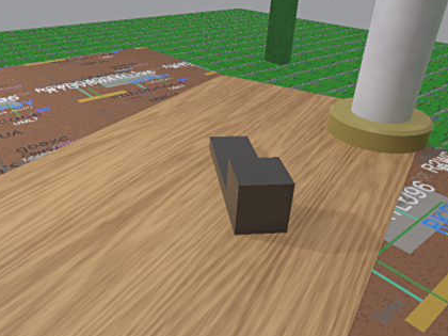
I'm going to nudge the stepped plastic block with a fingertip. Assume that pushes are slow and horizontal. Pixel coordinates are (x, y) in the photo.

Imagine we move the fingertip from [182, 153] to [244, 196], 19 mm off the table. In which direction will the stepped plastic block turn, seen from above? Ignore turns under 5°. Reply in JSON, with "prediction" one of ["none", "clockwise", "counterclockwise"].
{"prediction": "counterclockwise"}
